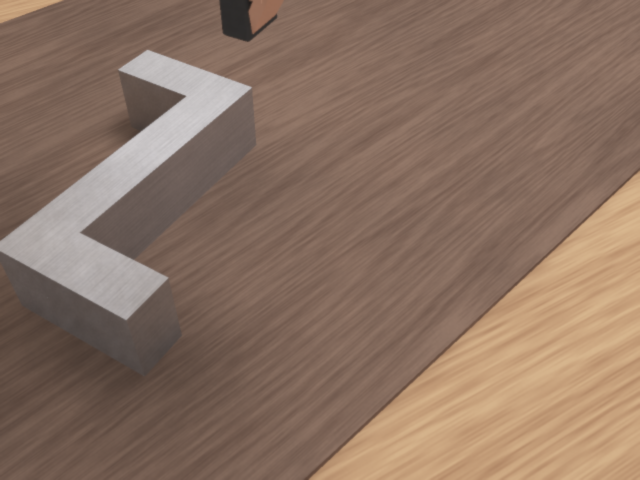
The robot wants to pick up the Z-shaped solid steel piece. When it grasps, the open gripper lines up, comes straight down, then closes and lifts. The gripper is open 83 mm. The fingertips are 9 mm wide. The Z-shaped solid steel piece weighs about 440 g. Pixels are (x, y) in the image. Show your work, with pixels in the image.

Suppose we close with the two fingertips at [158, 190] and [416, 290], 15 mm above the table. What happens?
Way in: a finger hits the Z-shaped solid steel piece at [140, 179].
Answer: A finger hits the Z-shaped solid steel piece on the way in.
